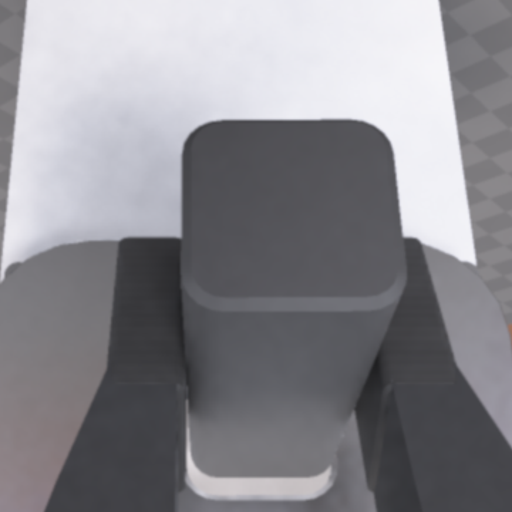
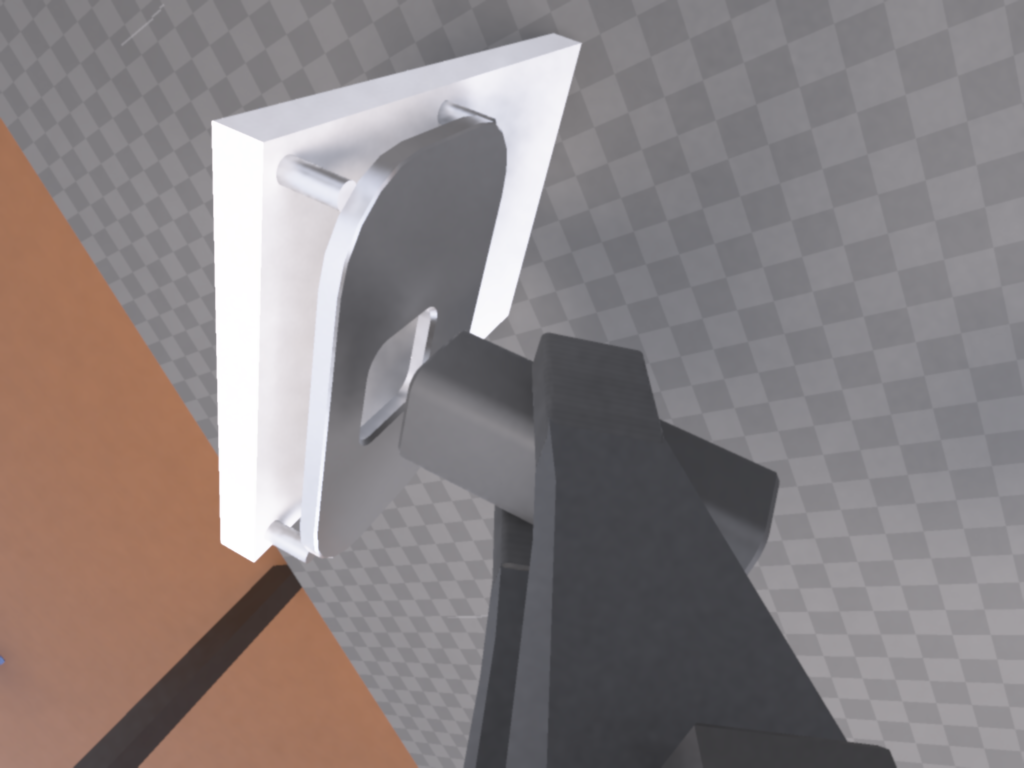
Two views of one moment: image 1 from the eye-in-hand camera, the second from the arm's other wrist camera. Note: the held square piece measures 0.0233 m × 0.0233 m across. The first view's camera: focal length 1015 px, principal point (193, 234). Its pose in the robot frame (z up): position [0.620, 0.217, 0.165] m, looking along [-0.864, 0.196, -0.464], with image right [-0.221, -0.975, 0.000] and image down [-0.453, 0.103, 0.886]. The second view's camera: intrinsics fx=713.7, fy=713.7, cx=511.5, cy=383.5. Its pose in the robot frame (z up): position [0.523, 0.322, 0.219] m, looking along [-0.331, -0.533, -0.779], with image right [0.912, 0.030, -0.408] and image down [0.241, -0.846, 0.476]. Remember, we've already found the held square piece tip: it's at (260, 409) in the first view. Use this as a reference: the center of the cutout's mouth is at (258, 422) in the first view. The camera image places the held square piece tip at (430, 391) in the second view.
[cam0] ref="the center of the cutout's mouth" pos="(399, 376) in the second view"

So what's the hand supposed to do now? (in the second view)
It's lined up and straight, so guide it straight in.
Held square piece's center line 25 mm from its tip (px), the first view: (268, 355)
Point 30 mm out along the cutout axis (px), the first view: (268, 360)
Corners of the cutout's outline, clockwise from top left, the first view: (187, 355), (325, 355), (333, 493), (186, 493)
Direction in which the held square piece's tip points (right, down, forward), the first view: [0.01, 0.46, 0.89]
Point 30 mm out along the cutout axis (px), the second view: (527, 438)
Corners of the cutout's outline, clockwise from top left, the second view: (373, 355), (437, 303), (420, 392), (359, 450)
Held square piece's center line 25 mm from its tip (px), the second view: (538, 443)
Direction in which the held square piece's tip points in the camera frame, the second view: [-0.89, -0.41, 0.21]
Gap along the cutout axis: 7.5 mm
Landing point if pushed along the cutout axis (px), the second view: (399, 376)
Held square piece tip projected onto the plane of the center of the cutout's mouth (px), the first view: (258, 422)
